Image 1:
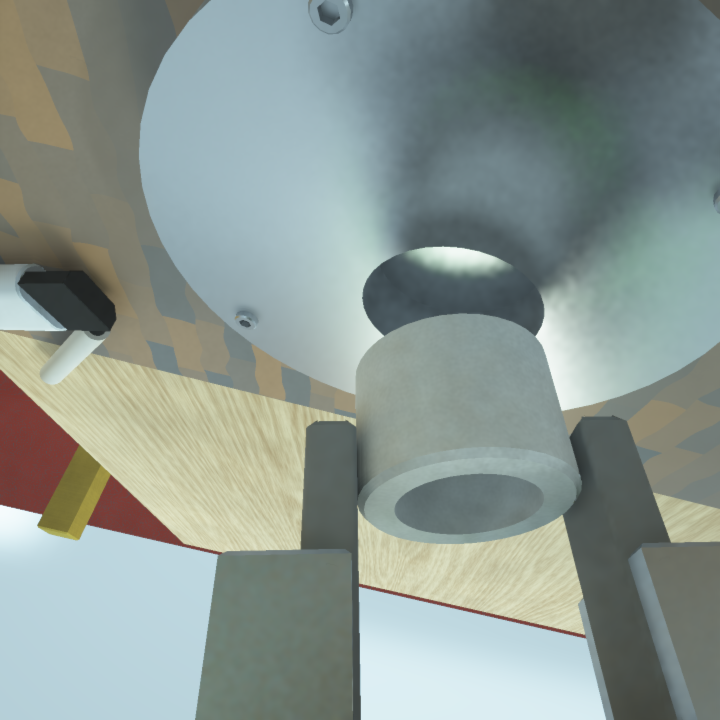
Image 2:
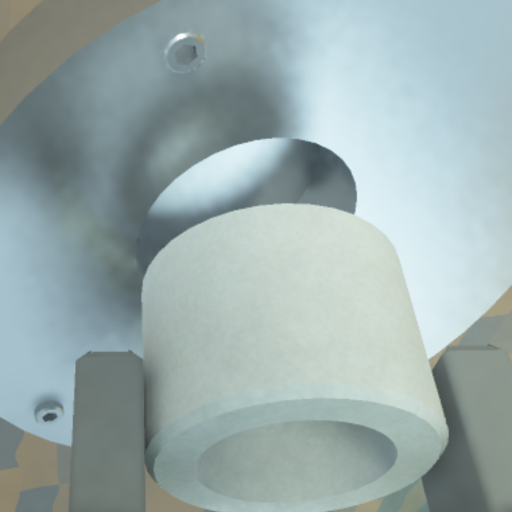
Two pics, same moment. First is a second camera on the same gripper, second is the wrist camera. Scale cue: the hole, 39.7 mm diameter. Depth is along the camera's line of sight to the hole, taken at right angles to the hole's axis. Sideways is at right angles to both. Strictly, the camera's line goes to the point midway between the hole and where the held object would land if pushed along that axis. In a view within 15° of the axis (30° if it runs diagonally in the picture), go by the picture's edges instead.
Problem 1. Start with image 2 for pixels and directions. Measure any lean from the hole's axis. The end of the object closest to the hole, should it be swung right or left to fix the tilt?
It should be swung left.
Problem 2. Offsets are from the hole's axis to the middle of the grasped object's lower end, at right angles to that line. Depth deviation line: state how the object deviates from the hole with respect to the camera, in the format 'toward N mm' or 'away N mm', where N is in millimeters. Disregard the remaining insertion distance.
toward 3 mm
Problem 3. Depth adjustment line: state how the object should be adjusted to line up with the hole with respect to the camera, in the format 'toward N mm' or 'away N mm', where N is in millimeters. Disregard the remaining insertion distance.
away 3 mm
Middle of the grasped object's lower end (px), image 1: [449, 377]
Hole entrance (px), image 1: [450, 311]
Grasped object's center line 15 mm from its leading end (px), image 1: [458, 440]
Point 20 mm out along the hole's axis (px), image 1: [437, 389]
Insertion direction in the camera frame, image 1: [0.21, -0.82, 0.53]
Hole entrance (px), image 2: [247, 233]
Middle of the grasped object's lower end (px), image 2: [269, 290]
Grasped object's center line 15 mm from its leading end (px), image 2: [281, 375]
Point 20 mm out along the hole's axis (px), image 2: [291, 321]
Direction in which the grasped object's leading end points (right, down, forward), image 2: [-0.02, -0.79, 0.62]
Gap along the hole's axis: 15 mm
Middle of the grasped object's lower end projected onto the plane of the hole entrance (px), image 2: [237, 224]
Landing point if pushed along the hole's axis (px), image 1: [458, 320]
